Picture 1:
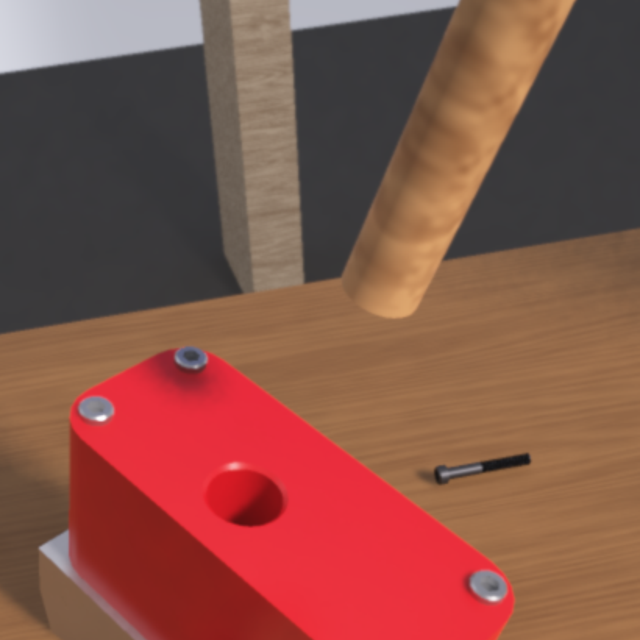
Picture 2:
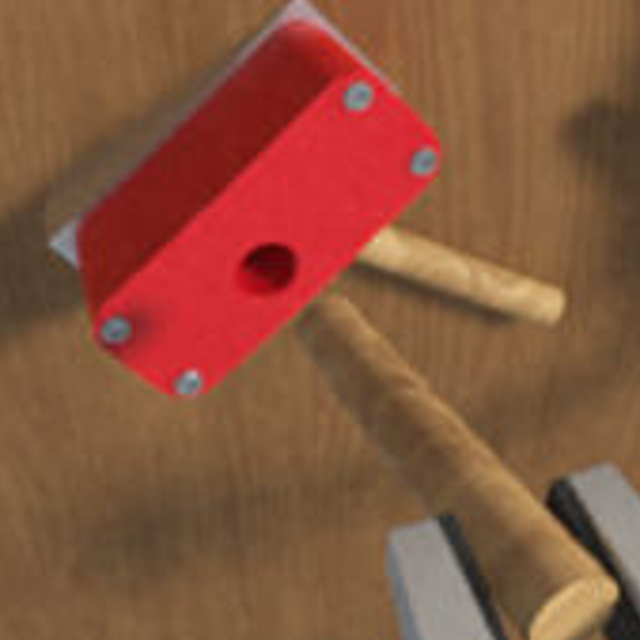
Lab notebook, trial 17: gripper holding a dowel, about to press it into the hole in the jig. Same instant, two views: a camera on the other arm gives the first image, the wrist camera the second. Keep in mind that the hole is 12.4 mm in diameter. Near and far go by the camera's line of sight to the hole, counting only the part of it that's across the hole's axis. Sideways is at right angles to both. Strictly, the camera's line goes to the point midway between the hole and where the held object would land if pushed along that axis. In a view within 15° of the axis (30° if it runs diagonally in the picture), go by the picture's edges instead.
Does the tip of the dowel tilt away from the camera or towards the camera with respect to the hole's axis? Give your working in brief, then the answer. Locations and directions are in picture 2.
If it were straight, the dowel would be seen about 39° from end-on
It's seen about 34° from end-on
Its back end leans 39 - 34 = 5° towards the camera, so its tip points away from the camera
Final answer: Away
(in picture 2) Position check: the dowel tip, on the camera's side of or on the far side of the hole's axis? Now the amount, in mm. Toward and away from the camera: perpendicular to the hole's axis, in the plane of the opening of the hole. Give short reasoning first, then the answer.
Picture 2: tip at (324, 325), hole at (267, 271)
Picture 1: tip at (379, 290), hole at (245, 494)
Let g be the gap along the axis, d the offset away from picture 2's camera, and s the offset to the right in picture 2
s ≈ 4.2 mm
In picture 2 it looks 12.5 mm out along the axis: 0.57 g + 0.82 d - 0.01 s = 12.5
In picture 1 it looks 29.6 mm out along the axis: 0.69 g - 0.45 d - 0.57 s = 29.6
Solving: g = 38.8 mm, d = -11.7 mm
Final answer: Camera's side, 11.7 mm
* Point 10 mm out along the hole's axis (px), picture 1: (254, 449)
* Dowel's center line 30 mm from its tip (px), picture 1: (483, 69)
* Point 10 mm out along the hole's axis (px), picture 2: (281, 297)
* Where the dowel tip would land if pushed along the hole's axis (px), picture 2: (261, 218)
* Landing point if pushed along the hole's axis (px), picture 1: (320, 492)
